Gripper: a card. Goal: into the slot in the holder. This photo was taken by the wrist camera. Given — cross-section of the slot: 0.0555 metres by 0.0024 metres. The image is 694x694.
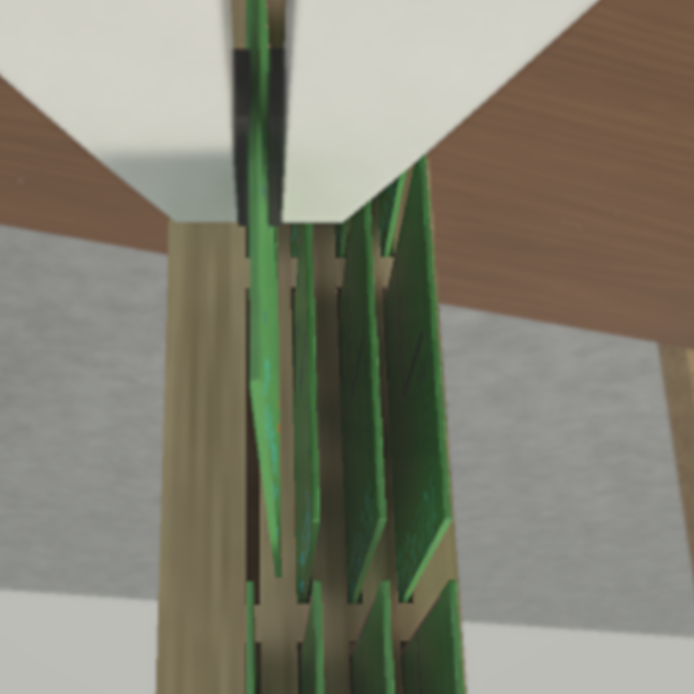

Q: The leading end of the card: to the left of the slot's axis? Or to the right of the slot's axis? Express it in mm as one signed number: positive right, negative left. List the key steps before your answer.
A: Tip at [276, 391], slot at [252, 437]
Gap along the axis ≈ 29.4 mm
Pushed straight in, it lands at [274, 450]
Its miss has a component of 22.2 px right
Scale that way ≈ 5.94 px/mm
Offset = 22.2 / 5.94 = 3.7 mm
Answer: 3.7
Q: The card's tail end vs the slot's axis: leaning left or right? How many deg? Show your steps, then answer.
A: Tip at [276, 391]
50 mm back along its center line: [266, 251]
If it were straight, that would be at [280, 239]
The difference has a component of 13.8 px left
At about 9.02 px/mm, that's 13.8 / 9.02 = 1.5 mm
Its tail end leans asin(1.5 / 50) = 2° that way, so its tip points right
Answer: Left, 2°
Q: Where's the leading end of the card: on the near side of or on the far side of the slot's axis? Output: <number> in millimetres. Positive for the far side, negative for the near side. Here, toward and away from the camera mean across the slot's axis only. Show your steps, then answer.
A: Tip at [276, 391], slot at [252, 437]
Gap along the axis ≈ 29.4 mm
Pushed straight in, it lands at [274, 450]
Its miss has a component of 12.8 px to the near side
Scale that way ≈ 5.73 px/mm
Offset = 12.8 / 5.73 = 2.2 mm
Answer: -2.2
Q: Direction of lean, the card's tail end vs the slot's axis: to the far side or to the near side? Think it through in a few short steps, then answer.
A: If it were straight, the card would be seen about 20° from end-on
It's seen about 18° from end-on
Its tail end leans 20 - 18 = 2° to the near side, so its tip points to the far side
Answer: Near side
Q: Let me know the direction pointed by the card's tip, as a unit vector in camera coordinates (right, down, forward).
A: [0.02, 0.40, 0.91]
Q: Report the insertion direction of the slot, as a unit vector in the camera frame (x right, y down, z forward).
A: [-0.01, 0.43, 0.90]
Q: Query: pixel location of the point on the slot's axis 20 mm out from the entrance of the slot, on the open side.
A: [251, 397]
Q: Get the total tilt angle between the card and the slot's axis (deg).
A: 2°
